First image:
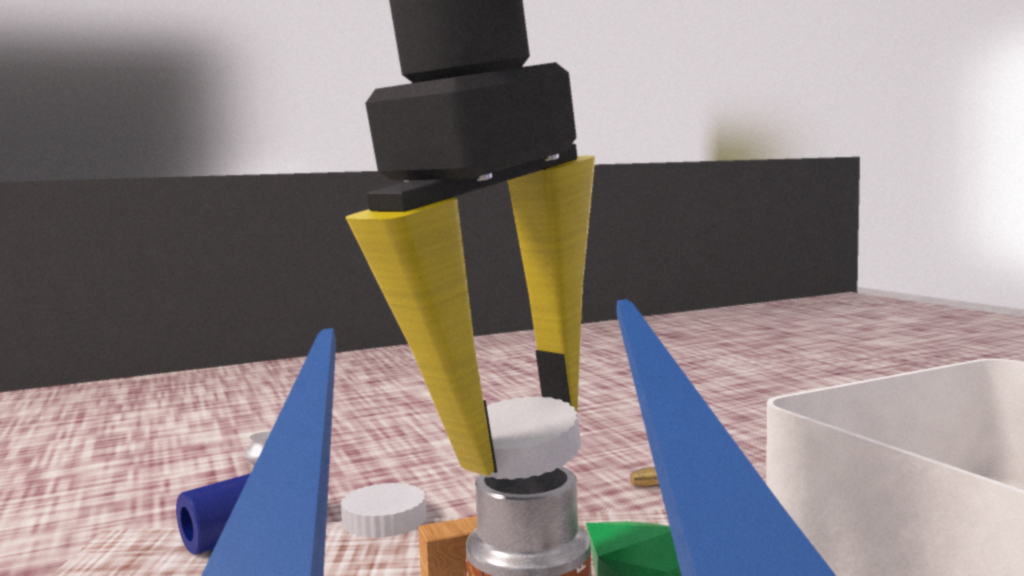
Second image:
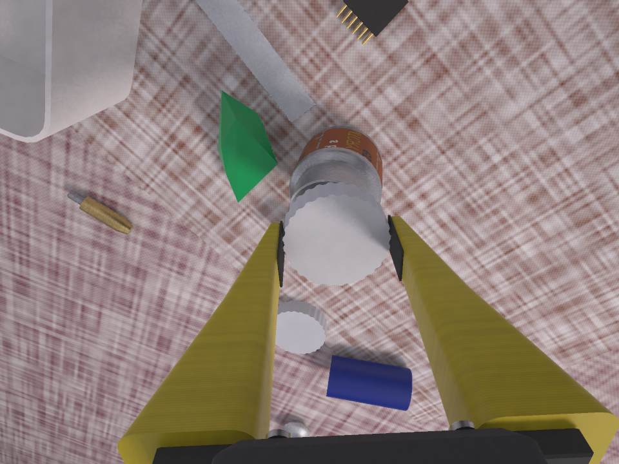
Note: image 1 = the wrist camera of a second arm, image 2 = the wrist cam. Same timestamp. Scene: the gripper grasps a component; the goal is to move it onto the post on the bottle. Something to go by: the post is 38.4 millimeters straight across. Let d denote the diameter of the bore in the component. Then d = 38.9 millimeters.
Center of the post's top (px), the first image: (525, 478)
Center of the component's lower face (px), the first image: (522, 449)
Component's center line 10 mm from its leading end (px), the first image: (518, 424)
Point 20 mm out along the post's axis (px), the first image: (524, 426)
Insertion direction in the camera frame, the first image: [0.04, 0.99, 0.13]
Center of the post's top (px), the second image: (328, 218)
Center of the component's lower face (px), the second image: (334, 228)
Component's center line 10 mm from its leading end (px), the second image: (336, 241)
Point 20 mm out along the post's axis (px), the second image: (322, 242)
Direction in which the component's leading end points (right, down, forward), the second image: [-0.01, -0.51, 0.86]
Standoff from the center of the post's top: 13.0 mm
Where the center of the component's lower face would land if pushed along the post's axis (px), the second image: (337, 213)
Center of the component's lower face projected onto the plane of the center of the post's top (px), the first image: (523, 483)
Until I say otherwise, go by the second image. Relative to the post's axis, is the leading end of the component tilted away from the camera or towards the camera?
Away
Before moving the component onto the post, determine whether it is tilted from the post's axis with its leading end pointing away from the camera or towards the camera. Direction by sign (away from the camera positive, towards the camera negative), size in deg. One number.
3
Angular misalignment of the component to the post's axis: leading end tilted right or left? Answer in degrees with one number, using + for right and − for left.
-9
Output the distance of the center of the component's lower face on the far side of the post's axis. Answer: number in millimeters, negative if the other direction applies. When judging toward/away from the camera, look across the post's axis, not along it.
-3.4
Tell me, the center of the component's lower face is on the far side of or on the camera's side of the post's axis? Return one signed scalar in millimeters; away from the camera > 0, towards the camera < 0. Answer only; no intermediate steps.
-3.4
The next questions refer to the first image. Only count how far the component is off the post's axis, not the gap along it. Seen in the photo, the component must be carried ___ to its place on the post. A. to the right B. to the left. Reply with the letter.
A
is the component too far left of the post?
yes
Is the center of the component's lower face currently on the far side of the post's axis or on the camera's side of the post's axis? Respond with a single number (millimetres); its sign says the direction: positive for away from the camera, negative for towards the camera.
-4.9
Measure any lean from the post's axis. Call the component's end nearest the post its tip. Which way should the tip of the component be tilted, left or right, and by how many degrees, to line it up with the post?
Left, 6 degrees
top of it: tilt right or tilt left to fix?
right
